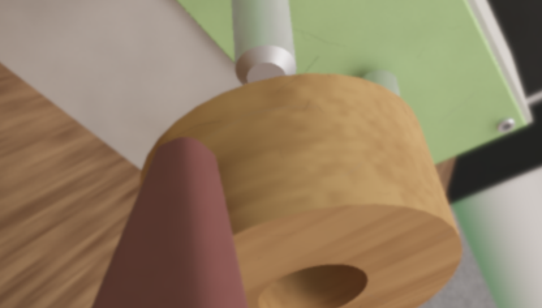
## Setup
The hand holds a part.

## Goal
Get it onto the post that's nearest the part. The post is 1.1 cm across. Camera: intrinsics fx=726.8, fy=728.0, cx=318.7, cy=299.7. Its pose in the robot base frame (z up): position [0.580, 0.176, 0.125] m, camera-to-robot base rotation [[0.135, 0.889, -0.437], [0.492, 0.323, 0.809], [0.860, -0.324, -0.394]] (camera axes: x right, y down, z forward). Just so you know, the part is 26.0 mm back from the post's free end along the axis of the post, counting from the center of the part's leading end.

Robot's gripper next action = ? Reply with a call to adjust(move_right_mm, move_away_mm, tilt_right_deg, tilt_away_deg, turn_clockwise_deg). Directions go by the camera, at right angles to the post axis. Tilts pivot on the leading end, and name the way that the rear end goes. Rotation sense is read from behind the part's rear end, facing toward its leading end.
adjust(-1.4, 4.2, -7, -4, 0)
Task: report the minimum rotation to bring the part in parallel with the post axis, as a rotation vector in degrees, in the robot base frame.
[0, 4, -7]
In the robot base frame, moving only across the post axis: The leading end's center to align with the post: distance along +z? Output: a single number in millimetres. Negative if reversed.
-3
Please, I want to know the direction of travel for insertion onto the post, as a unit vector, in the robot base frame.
[-1.00, 0.07, 0.00]
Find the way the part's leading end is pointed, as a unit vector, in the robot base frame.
[-1.00, -0.06, -0.07]
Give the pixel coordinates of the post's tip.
[266, 77]
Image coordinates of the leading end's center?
[283, 175]
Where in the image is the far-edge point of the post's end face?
[267, 92]
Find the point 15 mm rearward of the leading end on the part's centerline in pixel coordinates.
[304, 257]
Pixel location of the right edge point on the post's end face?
[285, 76]
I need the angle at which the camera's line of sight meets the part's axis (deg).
55
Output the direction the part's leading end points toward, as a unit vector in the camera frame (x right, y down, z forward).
[-0.22, -0.88, 0.42]
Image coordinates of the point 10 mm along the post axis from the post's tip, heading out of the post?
[270, 119]
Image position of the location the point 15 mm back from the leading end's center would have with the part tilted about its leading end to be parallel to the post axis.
[291, 255]
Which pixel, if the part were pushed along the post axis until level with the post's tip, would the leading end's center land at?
[272, 58]
